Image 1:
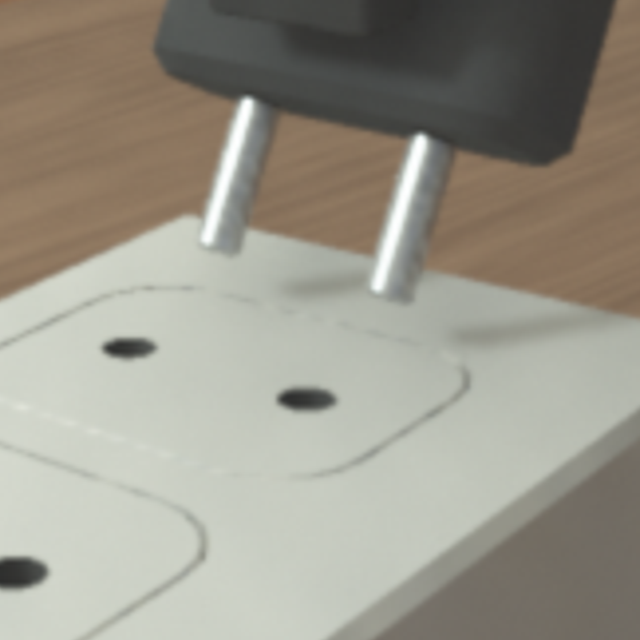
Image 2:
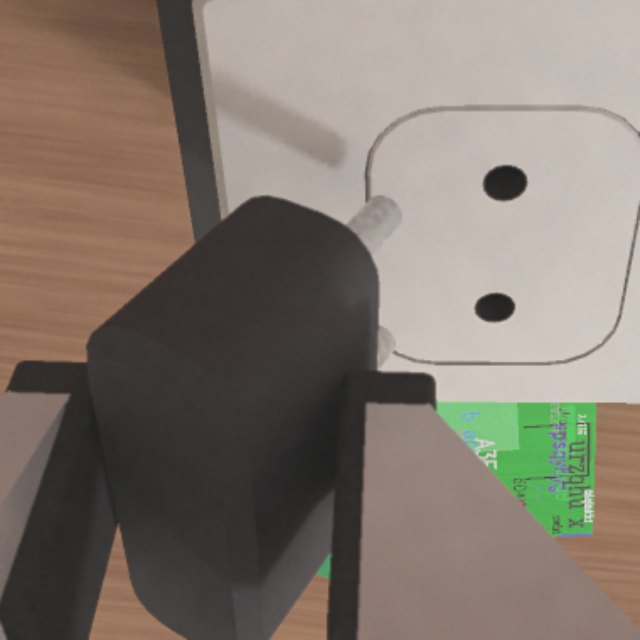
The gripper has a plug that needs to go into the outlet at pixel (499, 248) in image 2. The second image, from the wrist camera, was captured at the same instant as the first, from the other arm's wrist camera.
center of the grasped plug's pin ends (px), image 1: (298,275)
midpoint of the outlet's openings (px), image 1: (214,372)
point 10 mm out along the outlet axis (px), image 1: (212,265)
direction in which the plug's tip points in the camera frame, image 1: [-0.29, 0.95, -0.04]
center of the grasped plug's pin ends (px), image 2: (384,276)
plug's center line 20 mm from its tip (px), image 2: (290,384)
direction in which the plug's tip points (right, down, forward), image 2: [0.50, -0.52, 0.69]
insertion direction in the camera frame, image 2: [0.03, -0.62, 0.78]
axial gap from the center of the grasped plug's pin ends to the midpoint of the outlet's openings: 4.6 mm
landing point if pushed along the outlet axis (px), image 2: (385,251)
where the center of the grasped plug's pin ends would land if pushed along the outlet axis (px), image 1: (299,323)

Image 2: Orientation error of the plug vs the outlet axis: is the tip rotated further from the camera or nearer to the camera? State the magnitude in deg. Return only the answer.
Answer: 4° further

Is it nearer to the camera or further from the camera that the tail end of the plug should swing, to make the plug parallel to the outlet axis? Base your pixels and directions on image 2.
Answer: further

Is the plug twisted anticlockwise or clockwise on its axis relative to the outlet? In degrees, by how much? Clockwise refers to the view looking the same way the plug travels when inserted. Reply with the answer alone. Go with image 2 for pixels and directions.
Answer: 2° clockwise

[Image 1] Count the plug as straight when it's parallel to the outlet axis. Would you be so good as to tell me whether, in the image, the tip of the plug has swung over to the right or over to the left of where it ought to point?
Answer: It has swung 17° over to the left.

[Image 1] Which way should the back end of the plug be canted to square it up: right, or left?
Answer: It should be canted left.

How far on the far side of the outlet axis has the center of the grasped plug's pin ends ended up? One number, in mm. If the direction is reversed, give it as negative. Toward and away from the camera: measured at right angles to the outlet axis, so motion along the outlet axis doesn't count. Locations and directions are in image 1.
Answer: +11.3

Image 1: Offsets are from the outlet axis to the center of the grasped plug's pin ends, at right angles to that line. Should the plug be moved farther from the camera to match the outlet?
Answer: No
